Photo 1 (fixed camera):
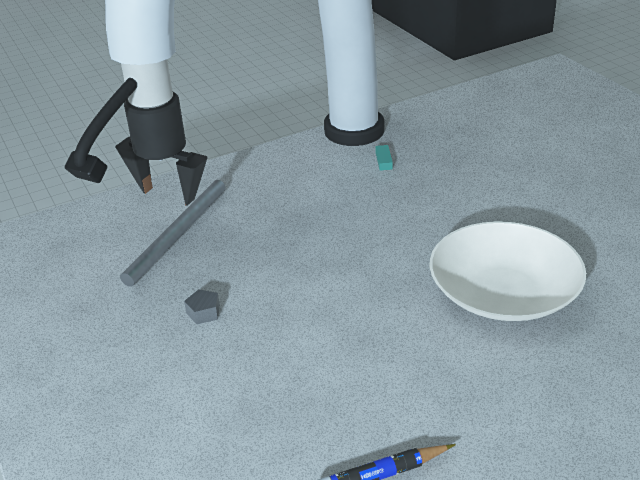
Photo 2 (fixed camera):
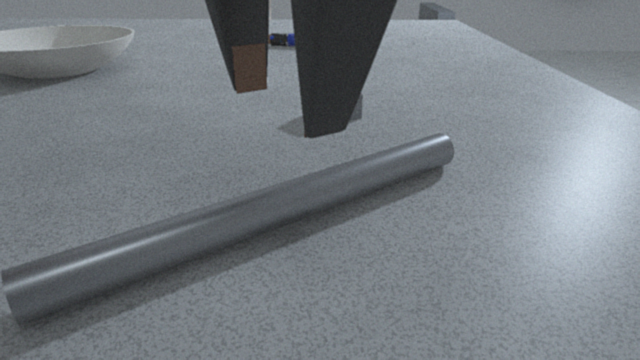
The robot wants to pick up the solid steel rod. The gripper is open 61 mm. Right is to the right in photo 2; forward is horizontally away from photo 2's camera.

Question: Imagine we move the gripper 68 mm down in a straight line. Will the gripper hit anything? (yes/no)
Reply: yes
